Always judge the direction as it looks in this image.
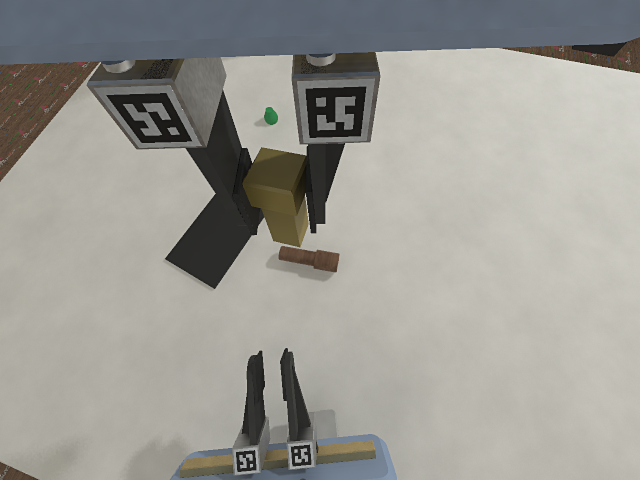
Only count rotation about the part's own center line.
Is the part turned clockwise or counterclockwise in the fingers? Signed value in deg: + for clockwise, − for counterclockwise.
16
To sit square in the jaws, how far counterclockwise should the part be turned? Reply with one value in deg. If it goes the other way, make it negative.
16
